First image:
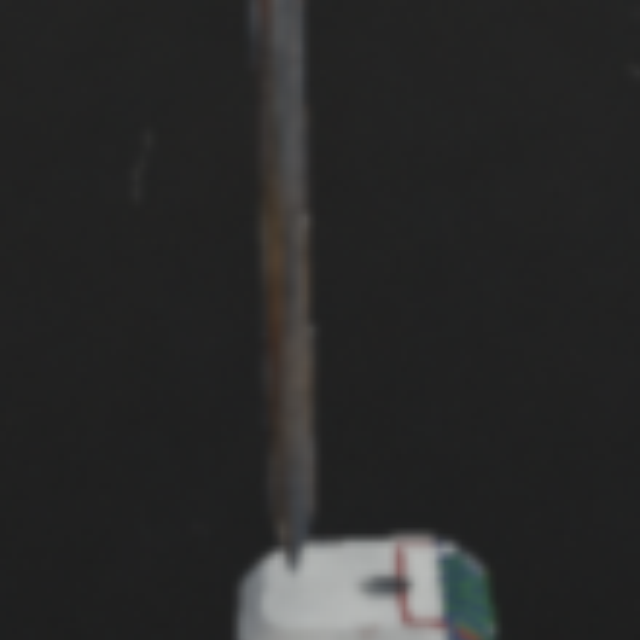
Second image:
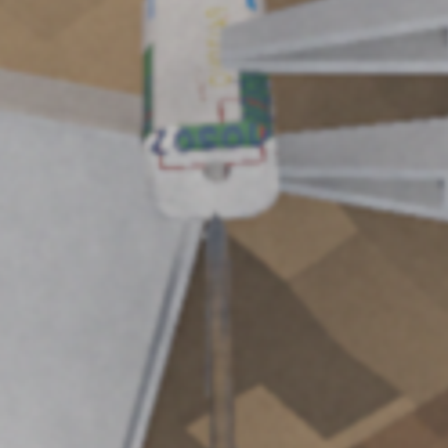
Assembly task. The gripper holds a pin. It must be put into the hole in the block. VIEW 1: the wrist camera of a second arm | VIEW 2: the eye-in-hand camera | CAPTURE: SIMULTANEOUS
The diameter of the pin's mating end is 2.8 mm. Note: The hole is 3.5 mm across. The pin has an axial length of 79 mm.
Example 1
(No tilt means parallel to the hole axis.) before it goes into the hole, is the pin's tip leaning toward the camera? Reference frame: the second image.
no

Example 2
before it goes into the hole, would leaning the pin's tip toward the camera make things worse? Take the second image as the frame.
no

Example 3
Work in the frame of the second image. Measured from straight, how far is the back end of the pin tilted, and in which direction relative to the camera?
2°, toward the camera

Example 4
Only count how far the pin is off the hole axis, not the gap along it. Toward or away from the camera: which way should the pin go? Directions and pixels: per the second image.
Toward the camera

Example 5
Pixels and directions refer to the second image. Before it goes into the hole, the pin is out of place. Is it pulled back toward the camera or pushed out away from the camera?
Pushed out
